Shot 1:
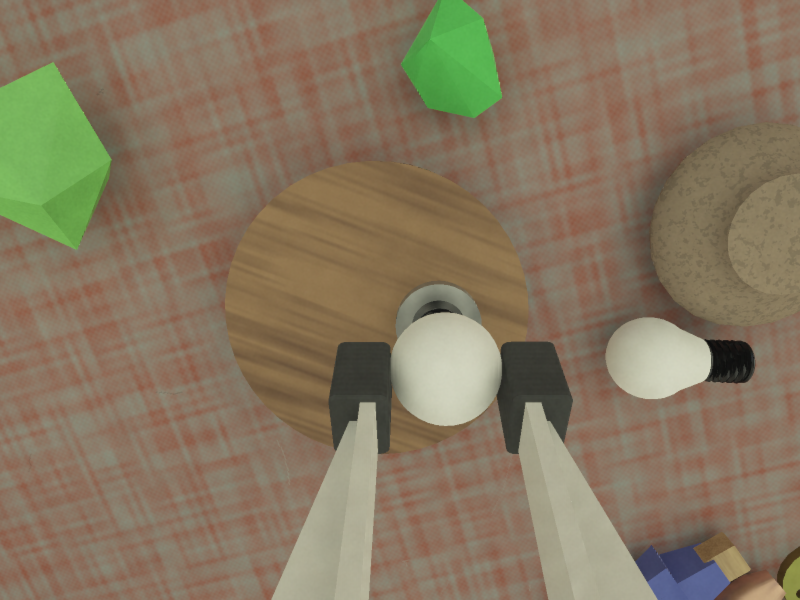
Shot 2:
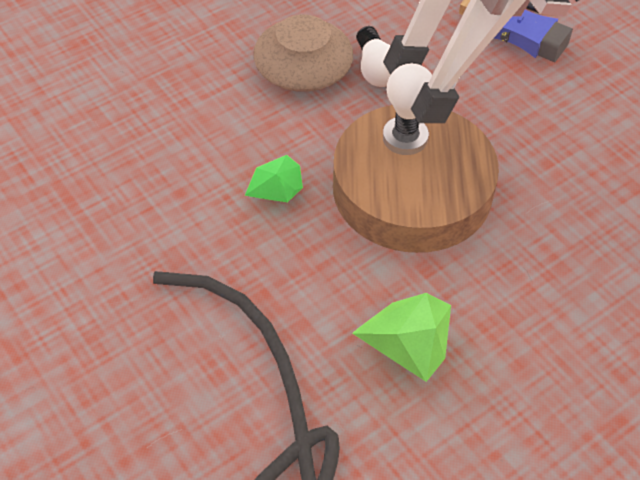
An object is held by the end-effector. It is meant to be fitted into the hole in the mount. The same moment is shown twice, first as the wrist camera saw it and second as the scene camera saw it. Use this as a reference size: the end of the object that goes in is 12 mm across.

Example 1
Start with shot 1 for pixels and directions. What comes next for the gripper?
It's lined up and straight, so slide it straight in.
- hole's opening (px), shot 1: [438, 326]
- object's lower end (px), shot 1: [439, 330]
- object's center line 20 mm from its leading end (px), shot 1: [443, 358]
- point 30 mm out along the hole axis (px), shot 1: [445, 369]
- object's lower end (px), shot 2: [406, 127]
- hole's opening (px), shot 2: [405, 132]
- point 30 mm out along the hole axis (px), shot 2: [411, 87]
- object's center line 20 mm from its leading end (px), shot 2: [410, 97]
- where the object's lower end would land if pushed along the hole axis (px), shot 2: [405, 132]
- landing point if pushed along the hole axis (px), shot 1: [438, 326]
